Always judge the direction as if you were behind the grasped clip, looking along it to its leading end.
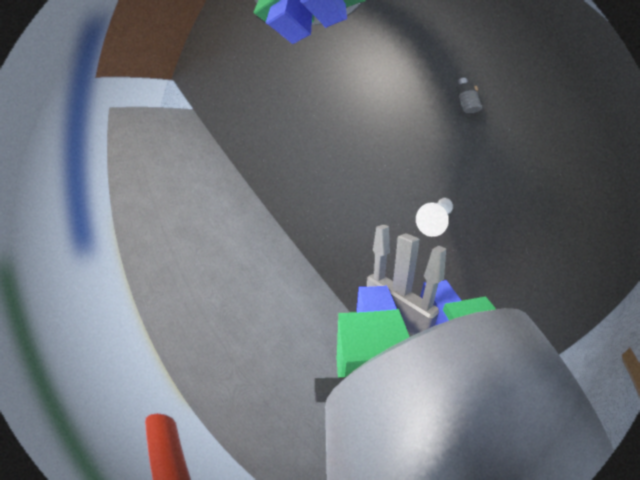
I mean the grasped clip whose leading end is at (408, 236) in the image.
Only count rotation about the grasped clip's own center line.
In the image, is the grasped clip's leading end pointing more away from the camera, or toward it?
toward
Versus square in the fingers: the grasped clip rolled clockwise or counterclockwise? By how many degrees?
clockwise, 31.4°
